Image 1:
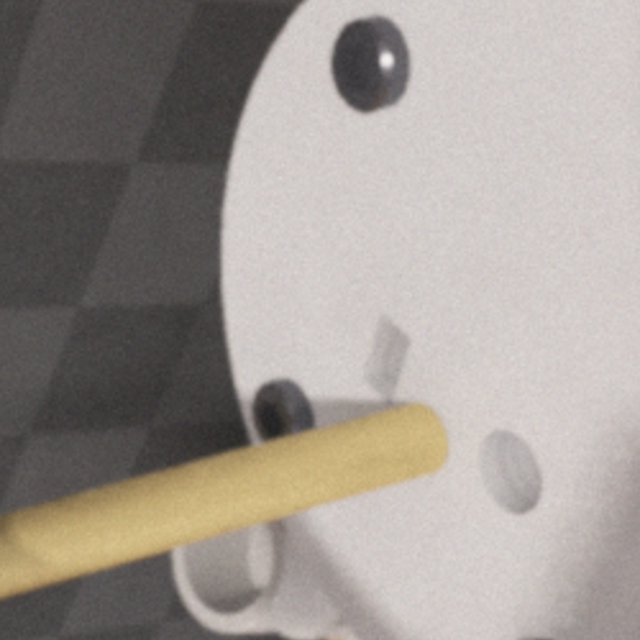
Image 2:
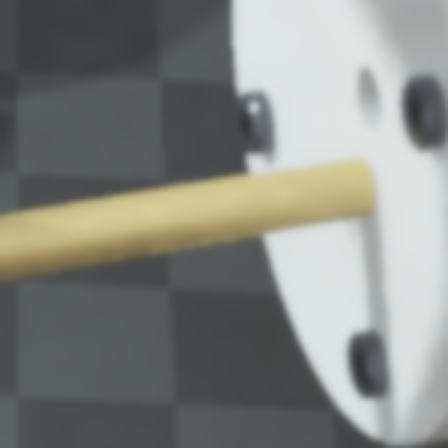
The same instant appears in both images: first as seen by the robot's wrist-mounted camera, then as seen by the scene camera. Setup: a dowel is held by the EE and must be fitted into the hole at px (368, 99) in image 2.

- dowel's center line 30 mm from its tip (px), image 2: (47, 240)
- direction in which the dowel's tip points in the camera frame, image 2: [0.97, -0.16, 0.16]
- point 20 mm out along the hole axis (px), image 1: (271, 552)
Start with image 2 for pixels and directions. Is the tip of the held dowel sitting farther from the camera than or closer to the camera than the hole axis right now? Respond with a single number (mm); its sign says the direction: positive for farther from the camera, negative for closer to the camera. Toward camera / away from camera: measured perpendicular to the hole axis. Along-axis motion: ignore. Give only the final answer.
4
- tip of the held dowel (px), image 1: (422, 437)
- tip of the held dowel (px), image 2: (364, 186)
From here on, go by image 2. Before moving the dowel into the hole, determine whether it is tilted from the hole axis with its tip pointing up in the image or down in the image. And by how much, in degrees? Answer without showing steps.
up, 0.8°
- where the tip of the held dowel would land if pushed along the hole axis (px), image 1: (425, 436)
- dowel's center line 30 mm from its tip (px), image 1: (67, 537)
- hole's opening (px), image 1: (509, 472)
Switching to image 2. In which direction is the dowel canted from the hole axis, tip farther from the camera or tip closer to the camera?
closer
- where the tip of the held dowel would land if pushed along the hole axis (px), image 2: (367, 186)
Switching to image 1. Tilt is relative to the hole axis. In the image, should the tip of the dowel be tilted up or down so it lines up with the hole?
up
